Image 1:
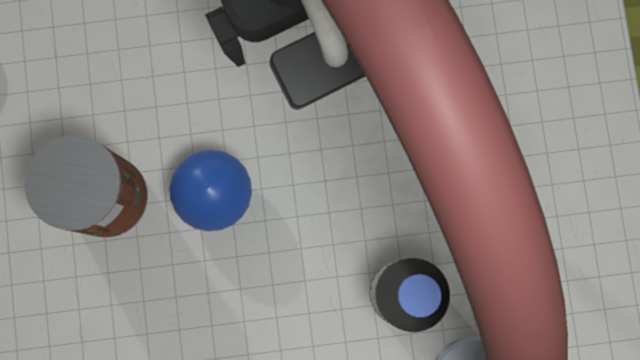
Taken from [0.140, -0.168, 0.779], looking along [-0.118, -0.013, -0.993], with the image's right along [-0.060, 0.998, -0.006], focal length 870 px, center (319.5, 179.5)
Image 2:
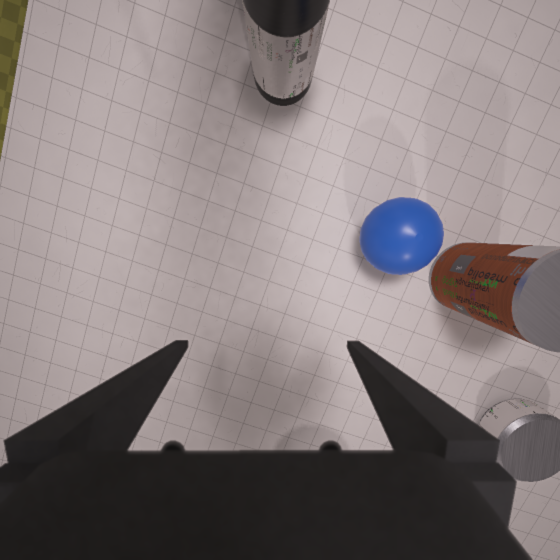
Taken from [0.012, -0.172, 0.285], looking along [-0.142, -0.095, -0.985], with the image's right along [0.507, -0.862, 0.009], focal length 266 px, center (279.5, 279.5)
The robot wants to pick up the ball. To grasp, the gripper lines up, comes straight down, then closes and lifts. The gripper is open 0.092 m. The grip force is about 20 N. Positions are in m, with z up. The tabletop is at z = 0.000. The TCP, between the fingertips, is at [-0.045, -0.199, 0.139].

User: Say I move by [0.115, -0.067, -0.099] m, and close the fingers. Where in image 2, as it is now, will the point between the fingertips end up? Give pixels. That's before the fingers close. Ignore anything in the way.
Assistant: [398, 230]

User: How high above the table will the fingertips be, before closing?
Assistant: 0.040 m

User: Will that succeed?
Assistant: Yes.
